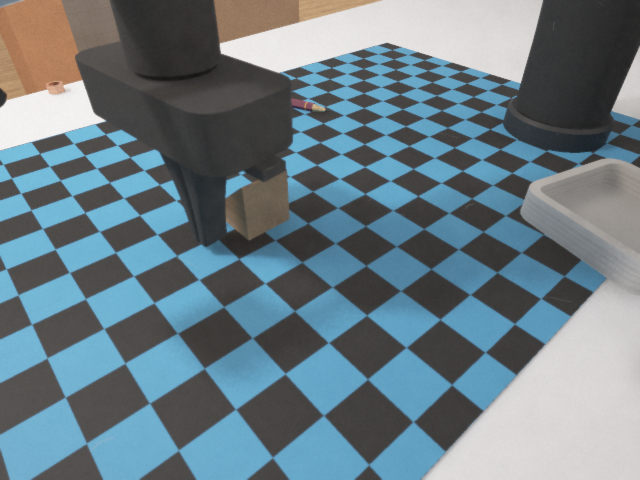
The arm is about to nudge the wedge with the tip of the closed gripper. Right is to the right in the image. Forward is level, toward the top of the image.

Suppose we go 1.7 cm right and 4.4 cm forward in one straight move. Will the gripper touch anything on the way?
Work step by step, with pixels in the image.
Path of the gripper's tip: [210, 237] to [246, 198]
Height above the table: 0.6 cm to 0.6 cm
After 1.2 cm, a finger hits the wedge at [234, 192].
Answer: Yes
